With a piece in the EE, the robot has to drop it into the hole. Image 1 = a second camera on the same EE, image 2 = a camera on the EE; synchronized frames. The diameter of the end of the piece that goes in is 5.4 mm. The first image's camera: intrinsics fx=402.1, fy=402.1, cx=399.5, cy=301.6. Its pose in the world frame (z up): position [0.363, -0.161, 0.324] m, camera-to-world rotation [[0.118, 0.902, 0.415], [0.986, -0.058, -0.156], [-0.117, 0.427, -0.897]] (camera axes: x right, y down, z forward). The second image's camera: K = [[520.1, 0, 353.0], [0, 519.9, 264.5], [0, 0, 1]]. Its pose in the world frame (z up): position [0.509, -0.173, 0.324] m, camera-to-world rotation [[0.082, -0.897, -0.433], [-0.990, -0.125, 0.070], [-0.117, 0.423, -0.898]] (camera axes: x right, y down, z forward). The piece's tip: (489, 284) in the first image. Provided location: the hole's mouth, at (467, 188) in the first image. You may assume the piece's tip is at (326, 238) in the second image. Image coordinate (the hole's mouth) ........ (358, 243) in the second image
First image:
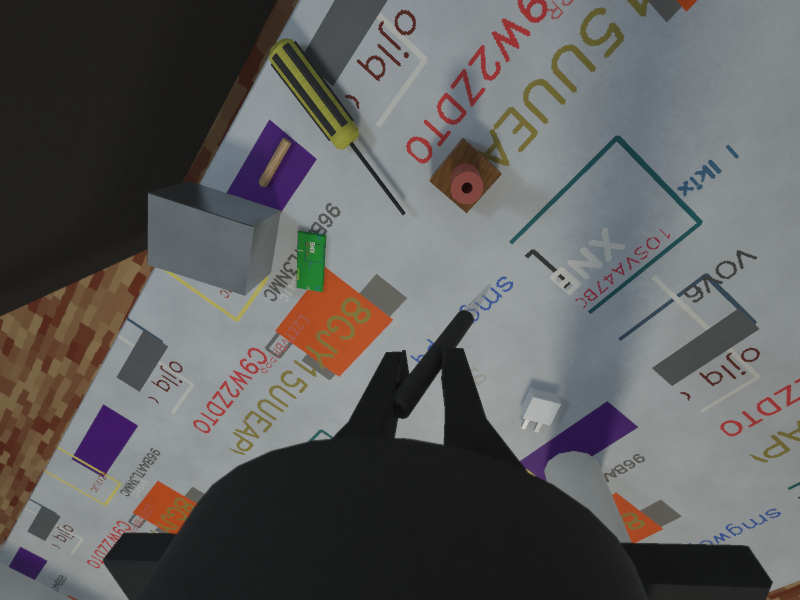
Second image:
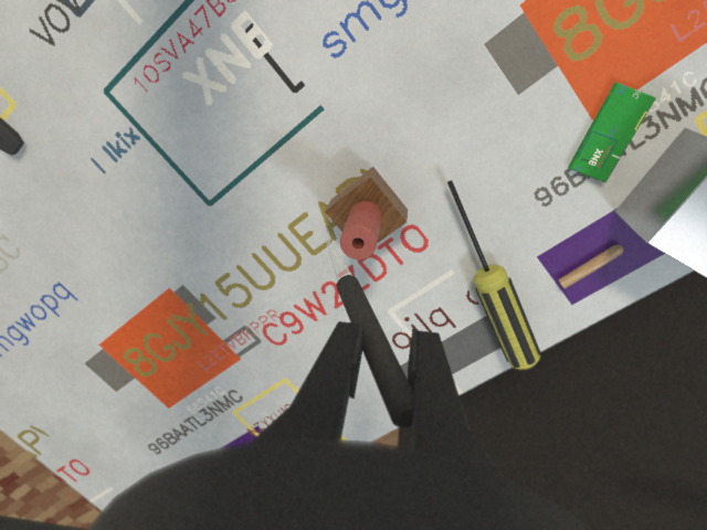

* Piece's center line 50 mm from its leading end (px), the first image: (450, 337)
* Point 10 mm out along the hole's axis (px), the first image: (467, 191)
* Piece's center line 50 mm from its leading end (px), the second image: (360, 312)
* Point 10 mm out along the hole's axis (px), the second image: (355, 251)
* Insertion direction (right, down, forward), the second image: [0.12, -0.42, 0.90]
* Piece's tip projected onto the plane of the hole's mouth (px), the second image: (350, 182)
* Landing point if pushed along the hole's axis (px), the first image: (480, 239)

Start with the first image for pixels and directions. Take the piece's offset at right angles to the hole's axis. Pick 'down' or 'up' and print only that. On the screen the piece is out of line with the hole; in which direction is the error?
down

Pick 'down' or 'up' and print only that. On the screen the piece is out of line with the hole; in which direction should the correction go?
up

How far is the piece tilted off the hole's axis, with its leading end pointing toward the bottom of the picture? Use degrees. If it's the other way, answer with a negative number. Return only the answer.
-1

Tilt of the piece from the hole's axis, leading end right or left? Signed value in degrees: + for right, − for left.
20

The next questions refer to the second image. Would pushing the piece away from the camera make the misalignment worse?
No
